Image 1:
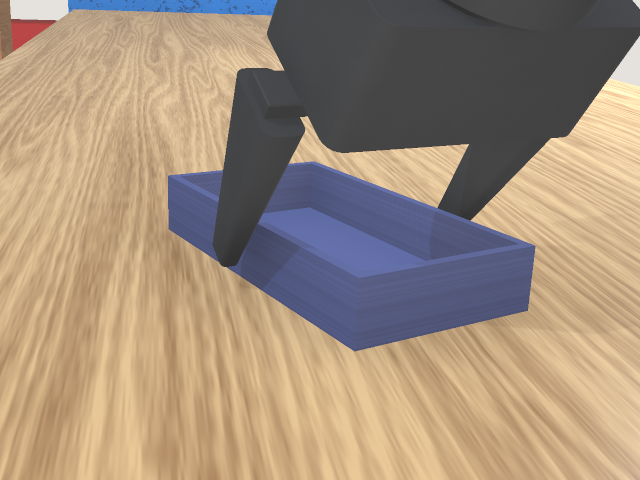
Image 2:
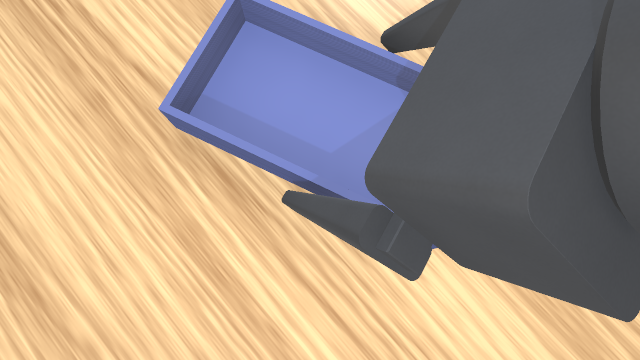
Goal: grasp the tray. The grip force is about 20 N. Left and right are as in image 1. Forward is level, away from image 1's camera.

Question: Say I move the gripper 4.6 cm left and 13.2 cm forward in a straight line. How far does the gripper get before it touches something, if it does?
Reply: About 3.0 cm
